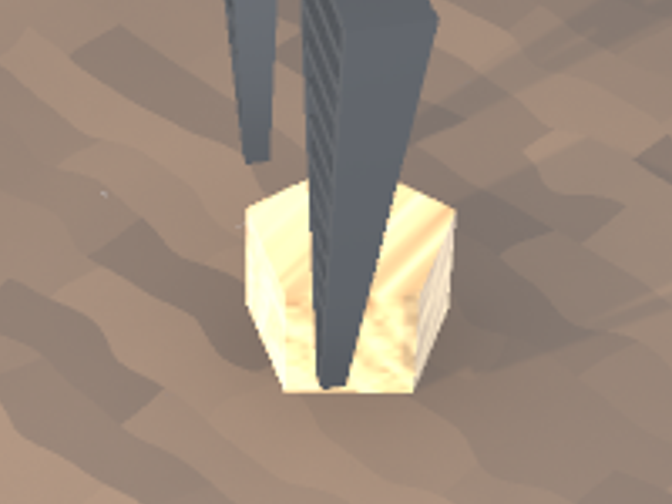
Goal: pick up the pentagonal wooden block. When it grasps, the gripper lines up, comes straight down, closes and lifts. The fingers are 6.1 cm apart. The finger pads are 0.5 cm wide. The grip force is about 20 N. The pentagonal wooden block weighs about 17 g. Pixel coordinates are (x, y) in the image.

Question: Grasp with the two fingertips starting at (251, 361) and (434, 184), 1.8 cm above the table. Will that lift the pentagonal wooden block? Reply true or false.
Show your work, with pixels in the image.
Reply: Way in: clear.
The fingers overlap it by 0.8 cm from their tips.
Width at the pads: 3.7 cm
Once gripped, the pads press on it head-on.
Weight: about 17 g
Center of mass: (349, 282), 0.2 cm horizontally from the middle of where it's gripped
The pads can hold that.
Answer: true
